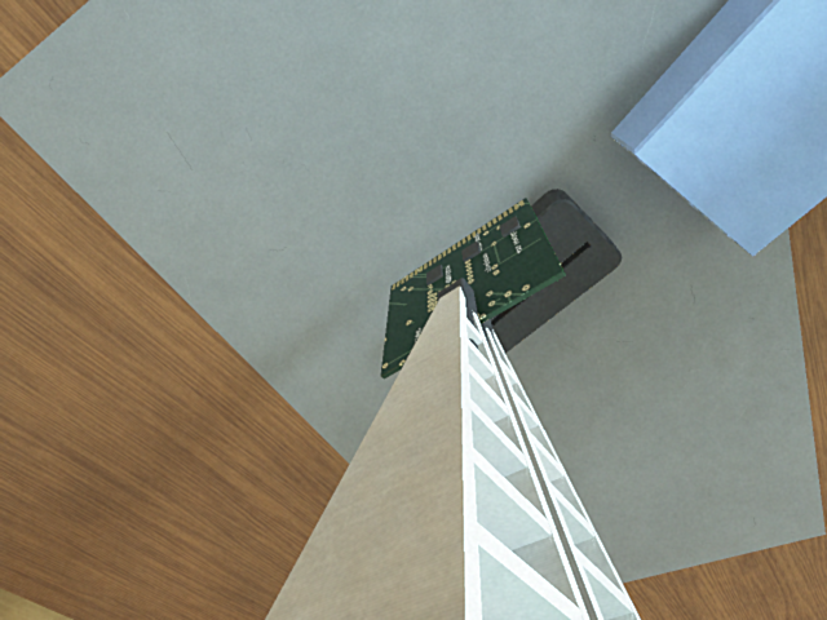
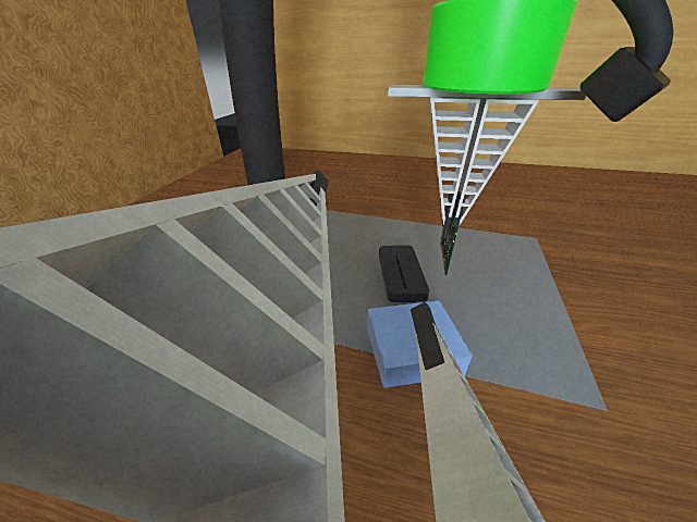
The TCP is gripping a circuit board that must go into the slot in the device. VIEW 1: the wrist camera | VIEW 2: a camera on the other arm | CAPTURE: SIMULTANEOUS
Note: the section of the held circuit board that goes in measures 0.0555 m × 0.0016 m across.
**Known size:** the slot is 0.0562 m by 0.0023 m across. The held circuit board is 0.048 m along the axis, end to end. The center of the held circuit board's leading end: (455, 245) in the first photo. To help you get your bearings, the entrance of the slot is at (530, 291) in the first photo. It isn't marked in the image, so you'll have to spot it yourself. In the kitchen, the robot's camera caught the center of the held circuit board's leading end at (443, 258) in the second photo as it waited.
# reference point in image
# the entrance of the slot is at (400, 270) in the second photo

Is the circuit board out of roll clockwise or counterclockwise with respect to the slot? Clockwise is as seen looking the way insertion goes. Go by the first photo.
clockwise
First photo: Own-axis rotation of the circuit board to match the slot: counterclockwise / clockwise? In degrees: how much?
11° counterclockwise
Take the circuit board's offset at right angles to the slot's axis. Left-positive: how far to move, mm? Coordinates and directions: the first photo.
-22.1 mm
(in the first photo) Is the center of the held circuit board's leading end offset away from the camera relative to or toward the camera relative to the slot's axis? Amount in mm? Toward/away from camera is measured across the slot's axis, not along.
35.5 mm toward
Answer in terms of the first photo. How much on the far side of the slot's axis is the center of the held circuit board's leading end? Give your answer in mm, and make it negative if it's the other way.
-35.5
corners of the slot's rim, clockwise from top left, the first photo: (478, 331), (586, 242), (590, 246), (482, 334)
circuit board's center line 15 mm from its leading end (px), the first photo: (458, 266)
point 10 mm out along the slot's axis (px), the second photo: (401, 263)
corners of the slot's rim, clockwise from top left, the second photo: (395, 255), (397, 255), (407, 288), (404, 288)
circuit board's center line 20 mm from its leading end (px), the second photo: (446, 241)
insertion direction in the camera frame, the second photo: [0.00, 0.81, 0.58]
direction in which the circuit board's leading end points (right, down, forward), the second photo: [0.00, 0.81, 0.58]
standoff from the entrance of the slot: 13.9 mm
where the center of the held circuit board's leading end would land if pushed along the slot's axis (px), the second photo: (440, 269)
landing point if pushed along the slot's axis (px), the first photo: (453, 228)
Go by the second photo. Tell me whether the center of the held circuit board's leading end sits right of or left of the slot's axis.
right
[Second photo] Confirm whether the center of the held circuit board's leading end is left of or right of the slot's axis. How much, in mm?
39.2 mm right
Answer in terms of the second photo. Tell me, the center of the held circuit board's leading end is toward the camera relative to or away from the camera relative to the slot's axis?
away
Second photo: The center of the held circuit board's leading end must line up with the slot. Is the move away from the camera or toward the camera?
toward
